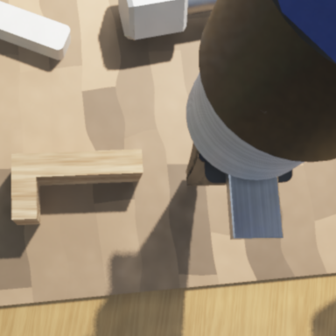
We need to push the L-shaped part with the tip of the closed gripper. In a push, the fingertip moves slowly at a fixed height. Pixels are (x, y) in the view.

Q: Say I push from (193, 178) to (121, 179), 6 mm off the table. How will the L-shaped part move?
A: It slides along with almost no turn.
